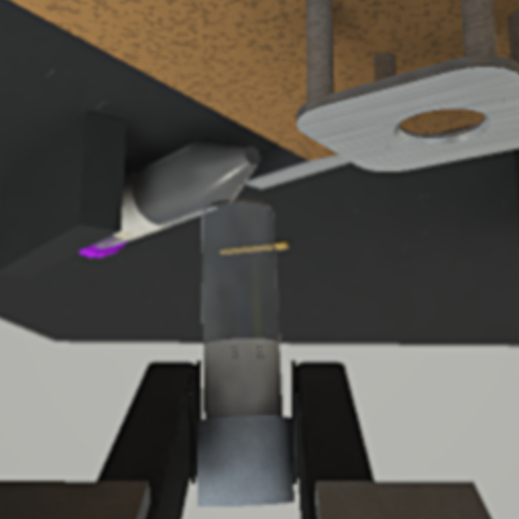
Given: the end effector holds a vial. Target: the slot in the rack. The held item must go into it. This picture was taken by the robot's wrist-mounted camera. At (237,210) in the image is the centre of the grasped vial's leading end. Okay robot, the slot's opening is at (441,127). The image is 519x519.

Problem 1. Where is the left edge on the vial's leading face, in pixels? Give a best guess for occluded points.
(205,213)
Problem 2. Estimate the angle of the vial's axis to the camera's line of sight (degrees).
69
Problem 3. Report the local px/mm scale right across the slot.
5.6
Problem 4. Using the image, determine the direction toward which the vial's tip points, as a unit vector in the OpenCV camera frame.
[-0.04, -0.96, 0.28]
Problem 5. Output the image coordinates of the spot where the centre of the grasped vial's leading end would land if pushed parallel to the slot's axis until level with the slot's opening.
(238,153)
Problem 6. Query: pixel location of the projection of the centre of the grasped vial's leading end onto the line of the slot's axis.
(444,191)
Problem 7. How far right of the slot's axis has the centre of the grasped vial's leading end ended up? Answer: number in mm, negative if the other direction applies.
-38.9
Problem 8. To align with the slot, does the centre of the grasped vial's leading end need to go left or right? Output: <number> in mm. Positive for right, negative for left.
38.9
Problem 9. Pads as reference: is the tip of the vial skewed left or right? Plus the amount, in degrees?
2 deg left
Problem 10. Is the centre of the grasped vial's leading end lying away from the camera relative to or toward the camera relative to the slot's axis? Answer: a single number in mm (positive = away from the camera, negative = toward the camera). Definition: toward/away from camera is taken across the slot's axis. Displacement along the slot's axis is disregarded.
9.3
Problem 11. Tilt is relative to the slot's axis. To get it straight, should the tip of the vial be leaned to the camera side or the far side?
Lean it 5° to the camera side.
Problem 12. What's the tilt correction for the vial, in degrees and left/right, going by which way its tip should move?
3° right
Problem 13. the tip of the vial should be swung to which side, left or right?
right
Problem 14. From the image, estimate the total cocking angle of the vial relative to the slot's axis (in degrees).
6
